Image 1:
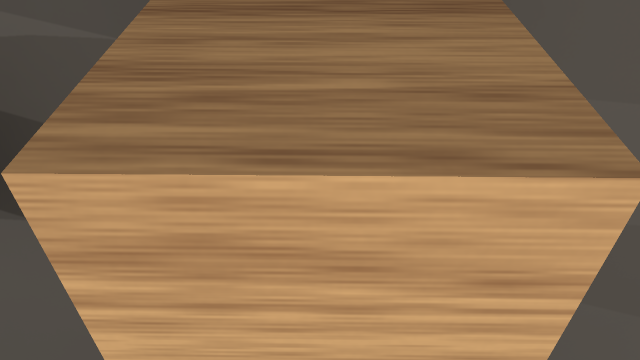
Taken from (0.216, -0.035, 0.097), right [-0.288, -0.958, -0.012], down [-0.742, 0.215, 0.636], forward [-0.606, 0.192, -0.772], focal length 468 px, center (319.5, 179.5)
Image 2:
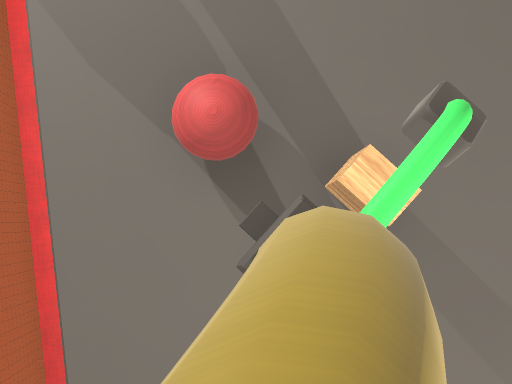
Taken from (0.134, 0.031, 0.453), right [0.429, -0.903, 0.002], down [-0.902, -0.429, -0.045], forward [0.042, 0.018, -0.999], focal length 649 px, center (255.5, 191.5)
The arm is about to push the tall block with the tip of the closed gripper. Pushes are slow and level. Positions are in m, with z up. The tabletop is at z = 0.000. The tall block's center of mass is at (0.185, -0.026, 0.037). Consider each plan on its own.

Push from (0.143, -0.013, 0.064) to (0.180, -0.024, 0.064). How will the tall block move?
It starts to tip over.

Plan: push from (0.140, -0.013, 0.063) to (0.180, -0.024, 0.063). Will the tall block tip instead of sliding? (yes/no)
yes
